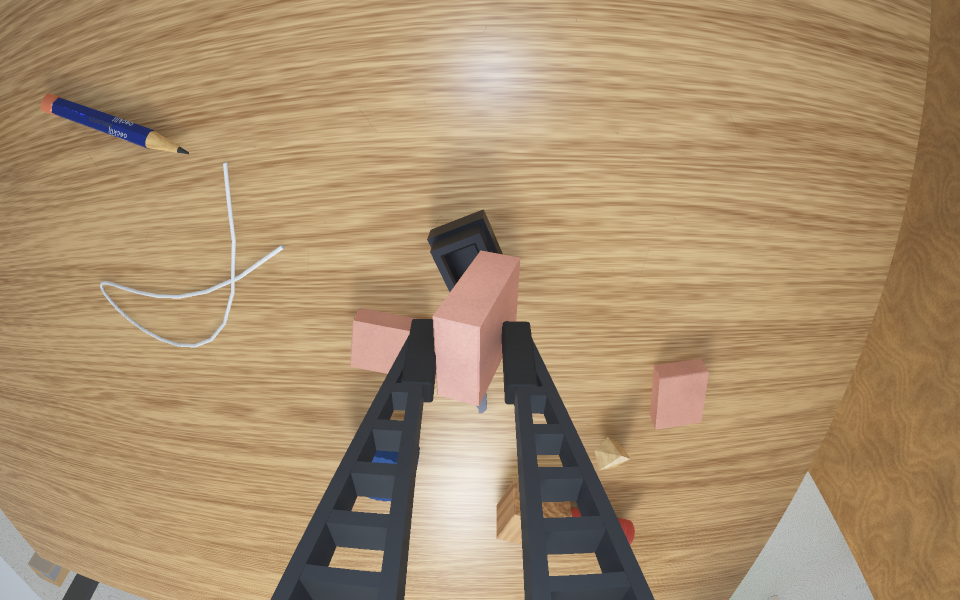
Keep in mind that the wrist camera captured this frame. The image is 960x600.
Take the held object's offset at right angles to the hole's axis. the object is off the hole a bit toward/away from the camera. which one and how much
toward, 19.8 mm
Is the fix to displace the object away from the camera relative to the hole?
Yes
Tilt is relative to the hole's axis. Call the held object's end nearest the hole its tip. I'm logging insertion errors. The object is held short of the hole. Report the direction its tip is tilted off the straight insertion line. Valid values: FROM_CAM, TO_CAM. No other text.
TO_CAM
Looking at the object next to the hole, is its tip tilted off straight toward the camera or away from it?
Its tip is tilted off toward the camera.
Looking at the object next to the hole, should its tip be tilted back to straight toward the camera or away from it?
Its tip should be tilted back away from the camera.
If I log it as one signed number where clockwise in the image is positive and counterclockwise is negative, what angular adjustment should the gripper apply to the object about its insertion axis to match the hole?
-24.3°
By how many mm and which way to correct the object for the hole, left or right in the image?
10.0 mm left
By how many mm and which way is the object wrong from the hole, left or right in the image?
10.0 mm right
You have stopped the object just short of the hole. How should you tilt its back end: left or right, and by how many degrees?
Right, 17.4°
